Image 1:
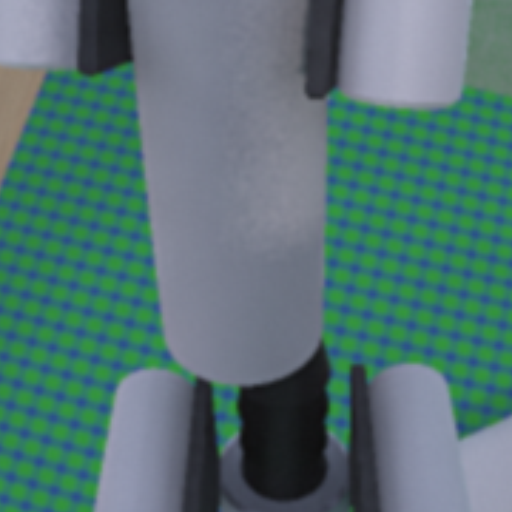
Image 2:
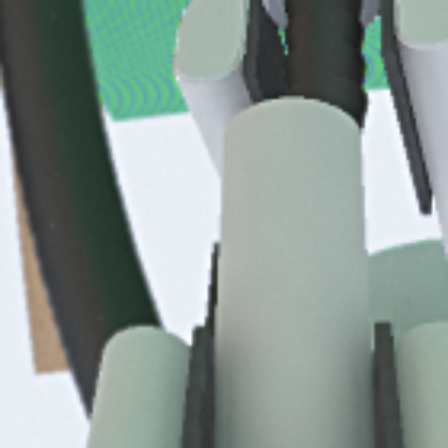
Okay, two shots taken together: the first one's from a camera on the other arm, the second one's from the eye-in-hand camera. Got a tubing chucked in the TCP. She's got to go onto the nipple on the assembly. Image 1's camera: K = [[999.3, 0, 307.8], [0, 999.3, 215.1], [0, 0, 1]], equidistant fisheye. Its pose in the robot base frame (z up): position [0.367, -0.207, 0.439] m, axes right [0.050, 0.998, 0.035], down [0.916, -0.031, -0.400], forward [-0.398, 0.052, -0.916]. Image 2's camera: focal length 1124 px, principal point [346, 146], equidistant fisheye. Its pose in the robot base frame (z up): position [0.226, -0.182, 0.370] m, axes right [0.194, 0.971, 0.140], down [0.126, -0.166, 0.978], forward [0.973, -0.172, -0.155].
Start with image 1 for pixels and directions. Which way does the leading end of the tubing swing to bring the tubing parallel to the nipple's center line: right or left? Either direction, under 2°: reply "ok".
ok

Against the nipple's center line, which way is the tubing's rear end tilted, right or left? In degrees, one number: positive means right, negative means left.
0.0
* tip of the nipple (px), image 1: [282, 335]
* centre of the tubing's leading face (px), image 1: [243, 328]
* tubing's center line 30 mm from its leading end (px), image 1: [230, 40]
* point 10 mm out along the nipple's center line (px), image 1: [281, 253]
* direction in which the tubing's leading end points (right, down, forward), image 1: [-0.01, 0.78, 0.62]
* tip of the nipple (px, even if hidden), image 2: [327, 137]
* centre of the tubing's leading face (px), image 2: [292, 139]
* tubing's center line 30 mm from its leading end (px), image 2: [294, 401]
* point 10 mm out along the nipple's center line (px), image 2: [329, 217]
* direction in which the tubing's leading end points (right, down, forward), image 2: [-0.03, -0.80, 0.60]
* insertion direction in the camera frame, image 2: [-0.03, -0.80, 0.60]
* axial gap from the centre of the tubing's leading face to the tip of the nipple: 0.2 mm
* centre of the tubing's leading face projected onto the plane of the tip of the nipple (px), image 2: [292, 138]
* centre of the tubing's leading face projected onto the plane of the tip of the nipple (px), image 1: [243, 329]
